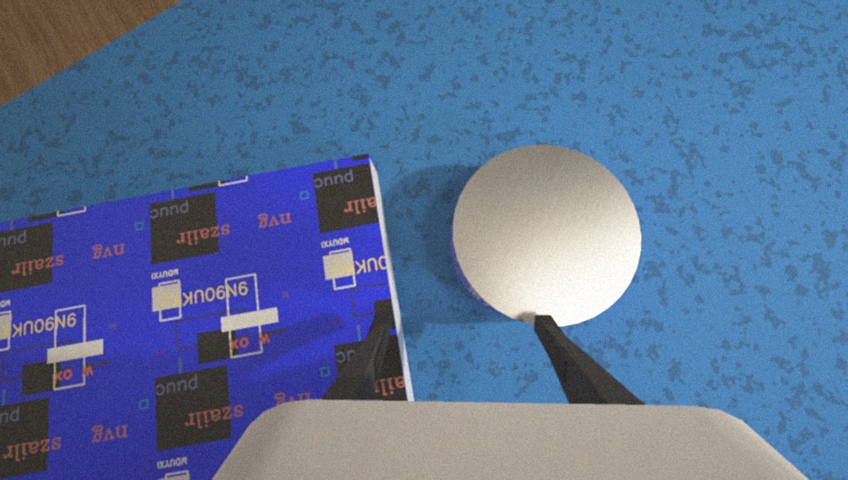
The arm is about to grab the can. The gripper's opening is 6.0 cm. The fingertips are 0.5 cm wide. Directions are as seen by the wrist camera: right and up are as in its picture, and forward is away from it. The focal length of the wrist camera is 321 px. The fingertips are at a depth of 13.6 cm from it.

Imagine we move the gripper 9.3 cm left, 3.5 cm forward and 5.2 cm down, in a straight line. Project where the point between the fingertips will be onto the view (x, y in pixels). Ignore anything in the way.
[280, 403]

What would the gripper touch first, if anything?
The book

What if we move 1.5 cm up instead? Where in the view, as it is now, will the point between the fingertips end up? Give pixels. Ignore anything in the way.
[462, 285]

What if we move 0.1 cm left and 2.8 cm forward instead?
[453, 307]

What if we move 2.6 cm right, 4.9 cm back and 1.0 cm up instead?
[580, 329]

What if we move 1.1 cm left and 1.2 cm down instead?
[435, 349]
